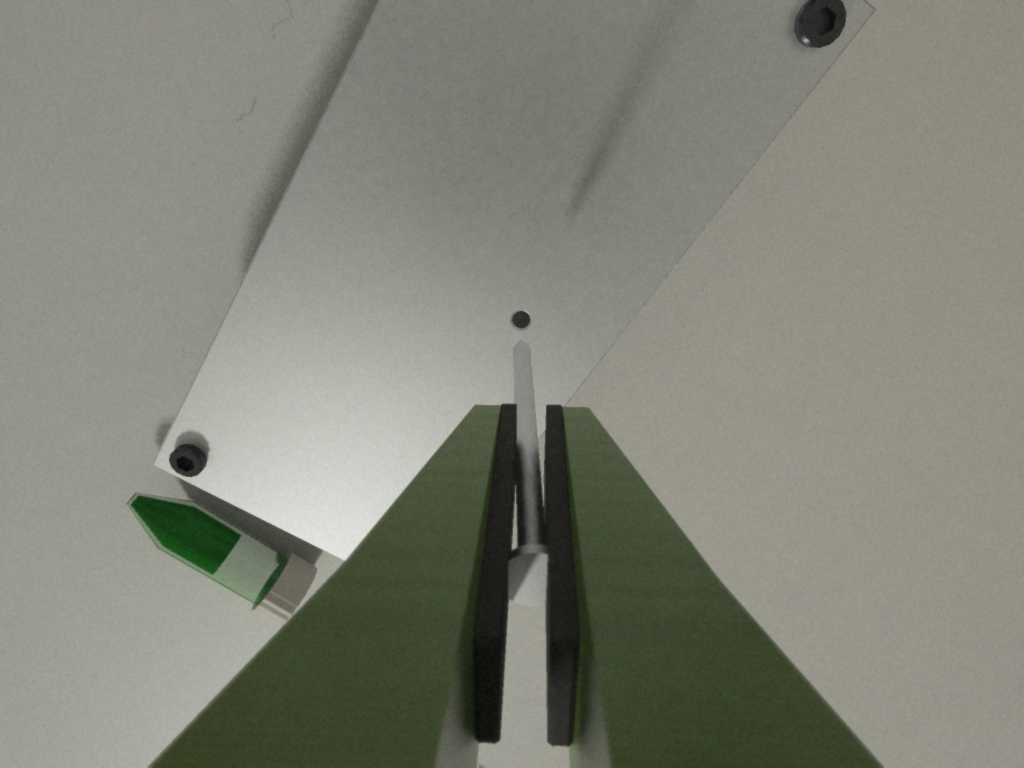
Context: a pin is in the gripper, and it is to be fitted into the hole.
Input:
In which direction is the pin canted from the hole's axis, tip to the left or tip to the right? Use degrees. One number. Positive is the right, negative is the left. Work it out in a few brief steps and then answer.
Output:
Tip at (521, 340)
30 mm back along its center line: (526, 446)
If it were straight, that would be at (519, 441)
The difference has a component of 7.9 px to the right
At about 9.34 px/mm, that's 7.9 / 9.34 = 0.8 mm
Its back end leans asin(0.8 / 30) = 2° that way, so its tip points to the left
So: -2
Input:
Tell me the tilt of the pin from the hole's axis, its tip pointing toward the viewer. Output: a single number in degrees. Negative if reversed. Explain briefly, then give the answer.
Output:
Tip at (521, 340)
30 mm back along its center line: (526, 446)
If it were straight, that would be at (519, 441)
The difference has a component of 5.1 px away from the viewer
At about 8.09 px/mm, that's 5.1 / 8.09 = 0.6 mm
Its back end leans asin(0.6 / 30) = 1° that way, so its tip points toward the viewer
So: 1
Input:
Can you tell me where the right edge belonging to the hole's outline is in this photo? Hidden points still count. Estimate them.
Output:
(530, 320)
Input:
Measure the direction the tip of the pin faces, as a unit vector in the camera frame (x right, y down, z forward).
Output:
[-0.01, -0.44, 0.90]
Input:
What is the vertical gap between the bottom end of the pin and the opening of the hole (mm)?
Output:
9.1 mm
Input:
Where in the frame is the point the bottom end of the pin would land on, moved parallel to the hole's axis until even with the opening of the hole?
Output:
(521, 320)
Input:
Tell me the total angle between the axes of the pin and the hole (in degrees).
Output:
2°
